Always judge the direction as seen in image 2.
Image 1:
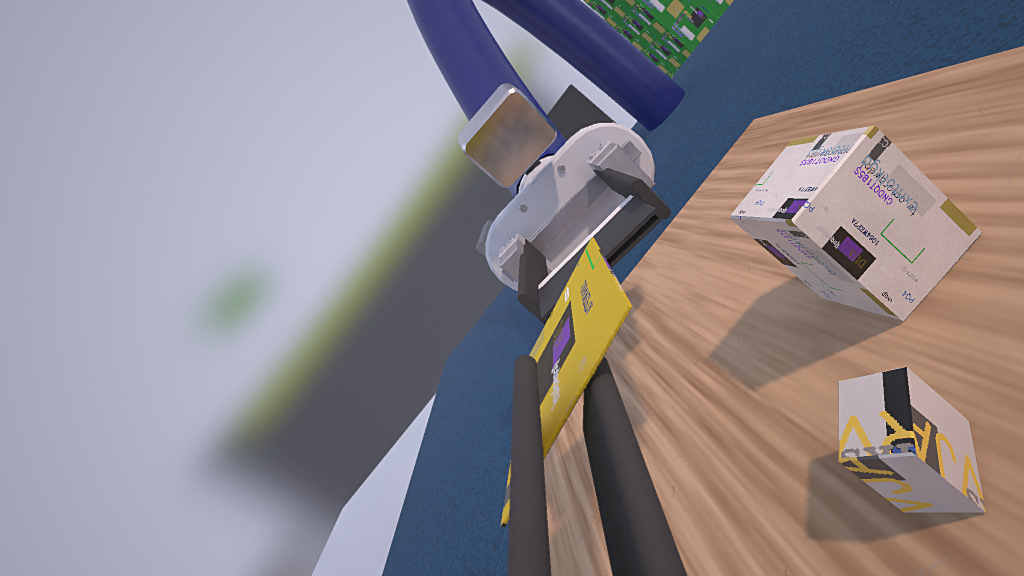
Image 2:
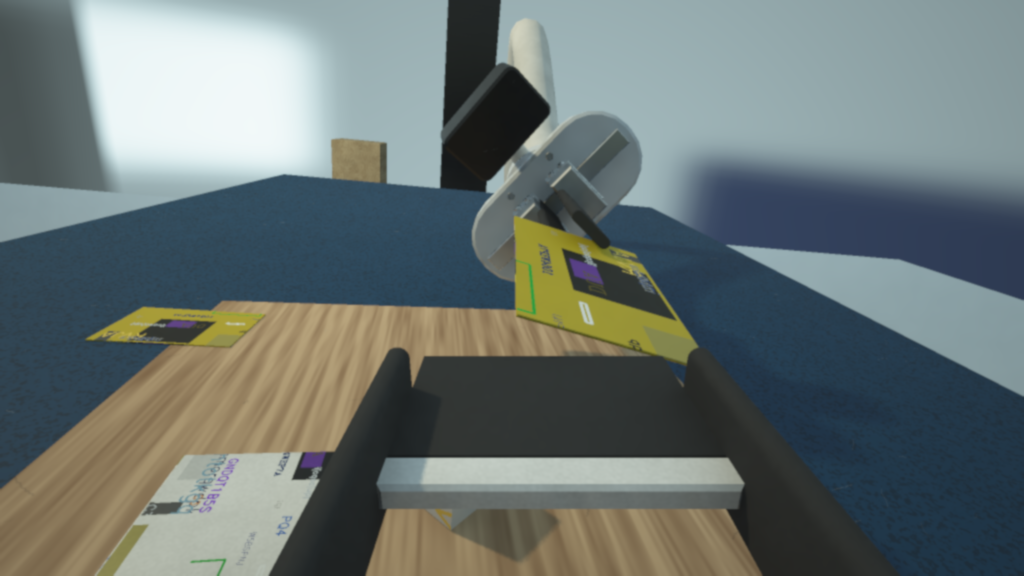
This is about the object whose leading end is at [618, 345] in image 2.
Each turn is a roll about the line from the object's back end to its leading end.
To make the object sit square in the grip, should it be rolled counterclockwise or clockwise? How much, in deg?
26° clockwise
